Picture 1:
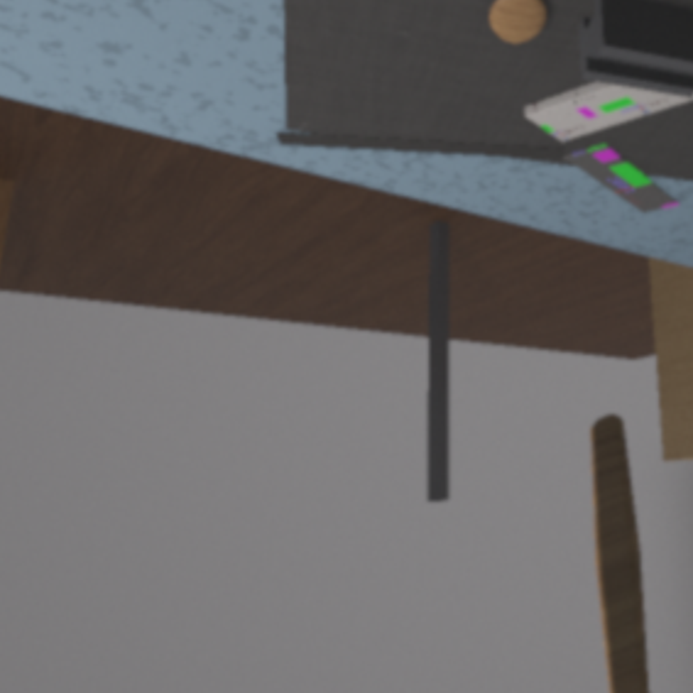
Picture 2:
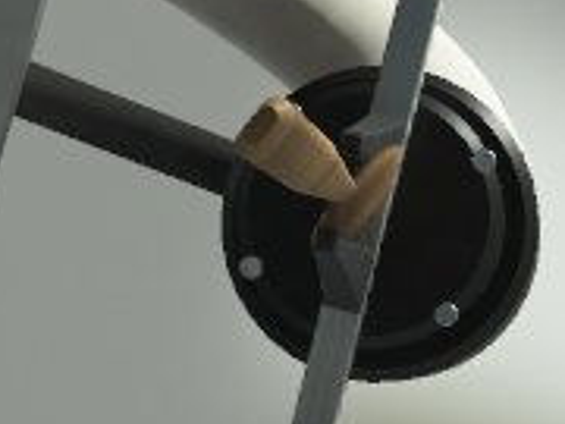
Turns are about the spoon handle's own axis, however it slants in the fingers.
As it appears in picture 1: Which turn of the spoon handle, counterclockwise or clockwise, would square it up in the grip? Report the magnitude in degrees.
Clockwise, 26 degrees

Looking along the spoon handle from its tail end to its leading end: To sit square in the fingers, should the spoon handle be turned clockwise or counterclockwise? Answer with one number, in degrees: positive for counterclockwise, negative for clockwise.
-26

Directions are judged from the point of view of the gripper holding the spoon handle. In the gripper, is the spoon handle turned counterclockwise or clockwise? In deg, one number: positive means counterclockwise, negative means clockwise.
26
